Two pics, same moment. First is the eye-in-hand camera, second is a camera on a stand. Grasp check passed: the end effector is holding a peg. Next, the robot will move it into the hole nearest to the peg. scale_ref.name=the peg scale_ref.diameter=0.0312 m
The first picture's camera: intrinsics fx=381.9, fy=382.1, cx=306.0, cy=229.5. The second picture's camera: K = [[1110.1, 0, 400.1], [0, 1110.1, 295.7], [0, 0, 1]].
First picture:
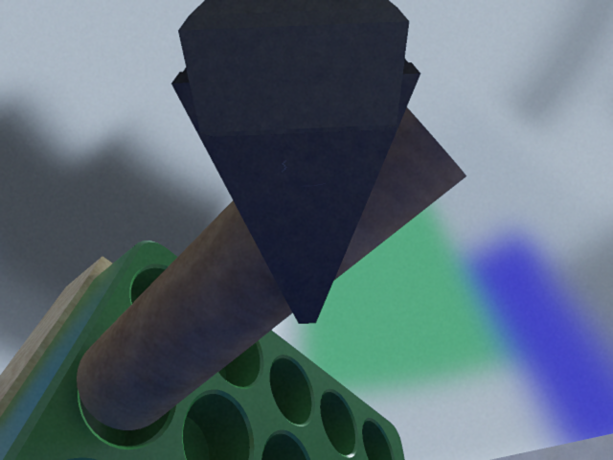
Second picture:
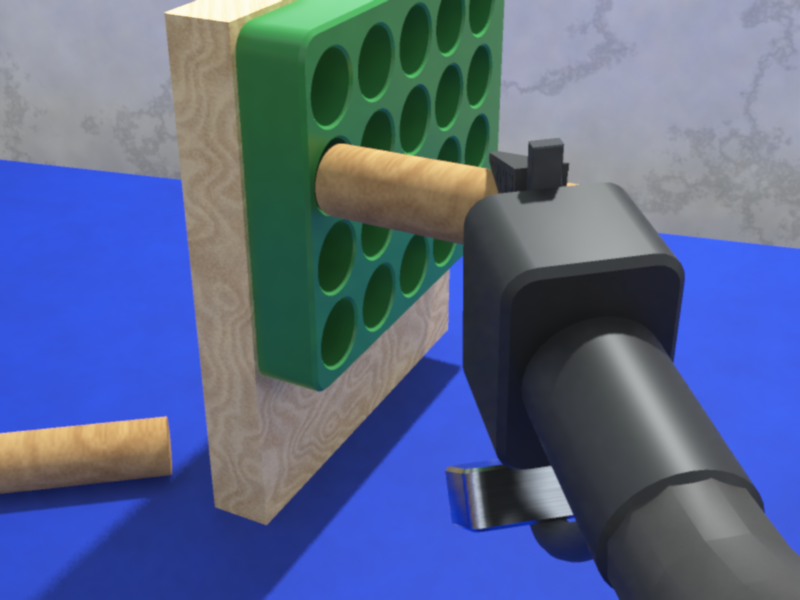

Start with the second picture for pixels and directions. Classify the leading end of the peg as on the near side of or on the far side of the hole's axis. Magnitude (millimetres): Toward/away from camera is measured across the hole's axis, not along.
Near side, 3.9 mm

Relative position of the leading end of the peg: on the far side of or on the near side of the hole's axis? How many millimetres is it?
Near side, 3.9 mm

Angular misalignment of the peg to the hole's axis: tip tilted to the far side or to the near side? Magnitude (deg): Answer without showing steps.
Far side, 7°

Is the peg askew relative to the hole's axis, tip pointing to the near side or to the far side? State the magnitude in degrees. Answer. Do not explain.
Far side, 7°
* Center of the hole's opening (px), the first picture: (132, 389)
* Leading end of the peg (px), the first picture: (128, 379)
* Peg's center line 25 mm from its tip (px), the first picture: (173, 338)
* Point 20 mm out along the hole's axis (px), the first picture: (172, 366)
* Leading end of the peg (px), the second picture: (337, 180)
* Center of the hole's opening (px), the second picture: (335, 175)
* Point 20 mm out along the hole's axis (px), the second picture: (376, 184)
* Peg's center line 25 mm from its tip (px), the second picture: (386, 189)
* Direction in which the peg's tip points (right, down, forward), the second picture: [-0.83, -0.21, 0.51]
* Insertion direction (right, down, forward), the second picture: [-0.89, -0.22, 0.40]
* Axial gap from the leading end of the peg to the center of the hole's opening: 3.6 mm
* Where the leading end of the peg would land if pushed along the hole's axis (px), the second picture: (330, 178)
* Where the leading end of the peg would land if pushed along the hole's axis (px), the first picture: (122, 383)
